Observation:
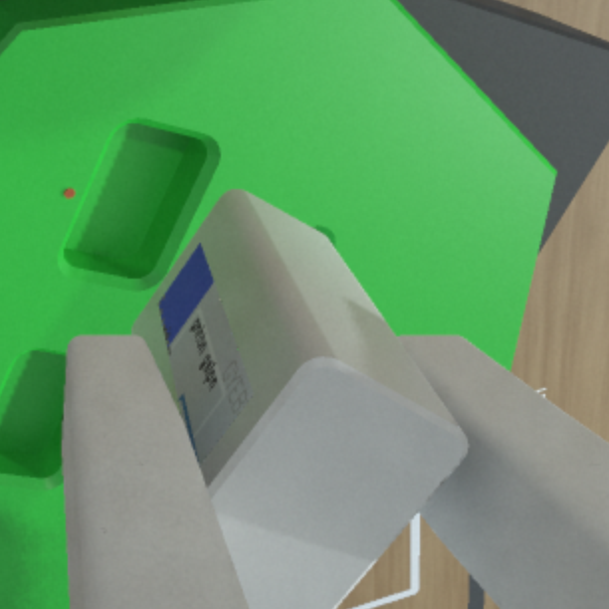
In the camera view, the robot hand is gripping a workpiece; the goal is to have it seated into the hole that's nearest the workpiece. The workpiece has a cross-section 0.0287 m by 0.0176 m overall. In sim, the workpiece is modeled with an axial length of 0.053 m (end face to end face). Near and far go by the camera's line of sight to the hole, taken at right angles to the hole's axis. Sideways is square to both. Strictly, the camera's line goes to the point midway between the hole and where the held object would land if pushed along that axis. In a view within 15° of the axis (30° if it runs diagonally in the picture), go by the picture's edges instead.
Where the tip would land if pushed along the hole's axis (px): (126, 171)
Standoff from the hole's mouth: 39.4 mm

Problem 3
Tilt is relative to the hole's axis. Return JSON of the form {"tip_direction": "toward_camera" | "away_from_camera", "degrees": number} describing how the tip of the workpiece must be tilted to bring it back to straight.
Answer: {"tip_direction": "toward_camera", "degrees": 20}

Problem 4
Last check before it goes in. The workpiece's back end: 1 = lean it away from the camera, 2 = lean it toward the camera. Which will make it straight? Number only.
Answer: 1

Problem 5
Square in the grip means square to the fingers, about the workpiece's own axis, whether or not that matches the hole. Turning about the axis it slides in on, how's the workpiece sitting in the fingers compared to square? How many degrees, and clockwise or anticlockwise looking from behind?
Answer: 28 degrees clockwise

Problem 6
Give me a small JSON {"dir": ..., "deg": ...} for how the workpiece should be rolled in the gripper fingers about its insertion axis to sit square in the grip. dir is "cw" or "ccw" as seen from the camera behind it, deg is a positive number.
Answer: {"dir": "ccw", "deg": 28}
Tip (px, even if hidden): (227, 289)
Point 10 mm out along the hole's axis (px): (160, 235)
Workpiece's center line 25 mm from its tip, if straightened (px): (321, 398)

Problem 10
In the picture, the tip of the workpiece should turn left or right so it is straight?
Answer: left

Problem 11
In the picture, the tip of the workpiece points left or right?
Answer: right

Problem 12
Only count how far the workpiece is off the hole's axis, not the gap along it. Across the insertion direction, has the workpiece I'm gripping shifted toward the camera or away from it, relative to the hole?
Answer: It has shifted toward the camera.

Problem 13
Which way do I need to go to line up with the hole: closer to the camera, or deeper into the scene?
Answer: Deeper into the scene.
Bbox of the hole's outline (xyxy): [60, 122, 218, 287]

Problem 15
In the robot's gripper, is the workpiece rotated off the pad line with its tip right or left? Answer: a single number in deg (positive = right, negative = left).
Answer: 10
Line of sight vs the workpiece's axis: 25°
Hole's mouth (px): (138, 208)
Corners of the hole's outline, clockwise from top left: (123, 122), (218, 146), (151, 287), (60, 268)

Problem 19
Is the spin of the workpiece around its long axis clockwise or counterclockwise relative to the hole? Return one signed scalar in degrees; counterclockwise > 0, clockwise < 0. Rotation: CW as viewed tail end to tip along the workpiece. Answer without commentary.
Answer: -10
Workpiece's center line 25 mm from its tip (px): (258, 370)
